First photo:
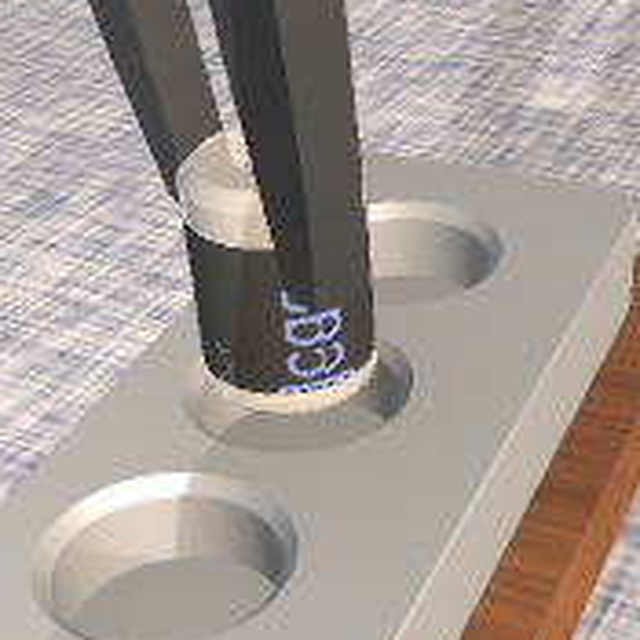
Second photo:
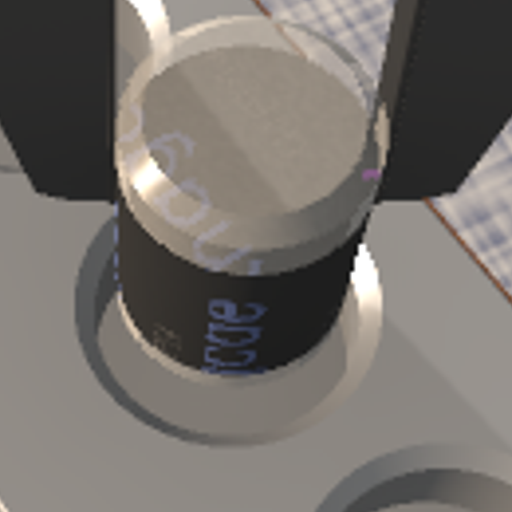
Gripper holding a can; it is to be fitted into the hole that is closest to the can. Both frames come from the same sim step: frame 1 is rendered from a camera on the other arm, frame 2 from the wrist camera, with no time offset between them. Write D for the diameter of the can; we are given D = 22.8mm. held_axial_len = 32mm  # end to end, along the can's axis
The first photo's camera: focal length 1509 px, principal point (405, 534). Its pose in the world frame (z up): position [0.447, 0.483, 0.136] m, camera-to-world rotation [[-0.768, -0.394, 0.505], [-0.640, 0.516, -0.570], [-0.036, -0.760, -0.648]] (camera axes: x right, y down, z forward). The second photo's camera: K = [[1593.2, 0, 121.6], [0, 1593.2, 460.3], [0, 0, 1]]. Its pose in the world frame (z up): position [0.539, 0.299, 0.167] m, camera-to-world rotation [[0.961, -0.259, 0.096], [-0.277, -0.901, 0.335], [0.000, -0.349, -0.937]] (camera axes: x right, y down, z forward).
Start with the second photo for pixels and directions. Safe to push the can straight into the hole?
Yes. It's lined up and straight, so push it straight in.
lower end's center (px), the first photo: (292, 374)
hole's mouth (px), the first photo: (297, 383)
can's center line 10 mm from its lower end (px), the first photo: (285, 311)
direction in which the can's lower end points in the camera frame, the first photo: [0.04, 0.76, 0.65]
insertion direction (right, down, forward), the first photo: [0.04, 0.76, 0.65]
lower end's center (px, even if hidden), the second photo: (229, 292)
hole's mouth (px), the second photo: (228, 303)
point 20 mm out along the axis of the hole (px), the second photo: (241, 206)
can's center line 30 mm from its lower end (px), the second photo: (252, 130)
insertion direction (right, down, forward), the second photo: [0.00, 0.35, 0.94]
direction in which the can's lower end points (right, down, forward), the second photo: [0.00, 0.35, 0.94]
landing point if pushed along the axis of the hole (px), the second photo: (228, 298)
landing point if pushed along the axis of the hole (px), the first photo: (293, 384)
